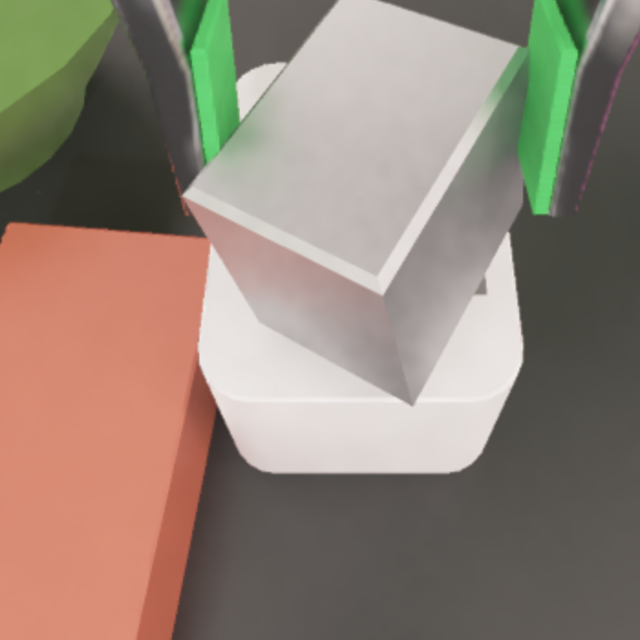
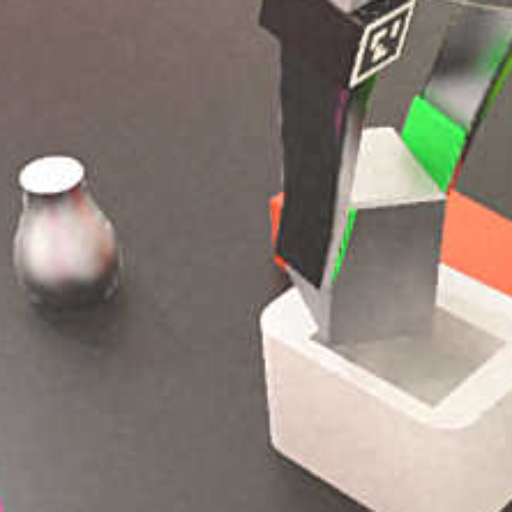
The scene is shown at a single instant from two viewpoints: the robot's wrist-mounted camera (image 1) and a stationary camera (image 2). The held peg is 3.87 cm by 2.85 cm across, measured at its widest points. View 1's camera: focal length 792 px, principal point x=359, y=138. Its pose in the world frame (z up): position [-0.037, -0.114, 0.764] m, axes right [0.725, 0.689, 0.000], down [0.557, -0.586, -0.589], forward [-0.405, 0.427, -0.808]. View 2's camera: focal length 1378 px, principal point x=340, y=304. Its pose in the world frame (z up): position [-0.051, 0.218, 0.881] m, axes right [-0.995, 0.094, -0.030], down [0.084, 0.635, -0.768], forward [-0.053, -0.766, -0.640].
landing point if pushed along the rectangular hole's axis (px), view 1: x=393, y=276
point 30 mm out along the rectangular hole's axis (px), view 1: x=395, y=85
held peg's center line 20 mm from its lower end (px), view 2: x=361, y=238
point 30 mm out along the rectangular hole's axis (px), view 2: x=407, y=249
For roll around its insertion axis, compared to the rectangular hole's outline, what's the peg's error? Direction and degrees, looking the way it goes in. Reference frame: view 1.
Clockwise 31.0°
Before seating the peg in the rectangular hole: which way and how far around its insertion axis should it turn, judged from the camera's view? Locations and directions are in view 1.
counterclockwise 31.0°
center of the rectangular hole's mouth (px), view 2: x=407, y=340
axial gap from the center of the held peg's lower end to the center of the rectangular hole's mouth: 4 mm
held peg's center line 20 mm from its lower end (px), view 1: x=380, y=204
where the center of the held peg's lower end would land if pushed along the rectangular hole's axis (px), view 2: x=356, y=313
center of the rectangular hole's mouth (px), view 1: x=389, y=189
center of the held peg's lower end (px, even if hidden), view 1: x=394, y=265
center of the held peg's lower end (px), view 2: x=356, y=302
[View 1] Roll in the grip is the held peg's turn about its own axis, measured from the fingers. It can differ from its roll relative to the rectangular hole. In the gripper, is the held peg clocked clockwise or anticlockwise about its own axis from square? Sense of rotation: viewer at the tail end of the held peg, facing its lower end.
clockwise
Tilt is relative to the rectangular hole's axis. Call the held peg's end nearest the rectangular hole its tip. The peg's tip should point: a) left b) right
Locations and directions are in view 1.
a
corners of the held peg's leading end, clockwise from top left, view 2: x=290, y=272, x=379, y=261, x=425, y=334, x=330, y=347
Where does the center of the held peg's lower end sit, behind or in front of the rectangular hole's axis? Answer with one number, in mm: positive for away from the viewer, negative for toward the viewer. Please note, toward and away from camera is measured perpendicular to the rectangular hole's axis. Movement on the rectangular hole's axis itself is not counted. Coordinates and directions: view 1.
-17
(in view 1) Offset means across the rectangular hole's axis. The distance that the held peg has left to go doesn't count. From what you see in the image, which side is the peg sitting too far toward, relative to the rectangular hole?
The right
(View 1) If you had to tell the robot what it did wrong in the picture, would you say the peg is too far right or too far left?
I'd say it's too far right.
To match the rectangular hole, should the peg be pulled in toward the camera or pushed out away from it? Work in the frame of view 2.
Pulled in
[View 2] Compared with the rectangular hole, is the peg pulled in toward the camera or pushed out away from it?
Pushed out
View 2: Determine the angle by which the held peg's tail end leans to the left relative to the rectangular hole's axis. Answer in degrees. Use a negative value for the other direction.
-4.9
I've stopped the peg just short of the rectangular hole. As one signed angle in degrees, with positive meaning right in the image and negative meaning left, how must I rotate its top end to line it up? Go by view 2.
-4.9°
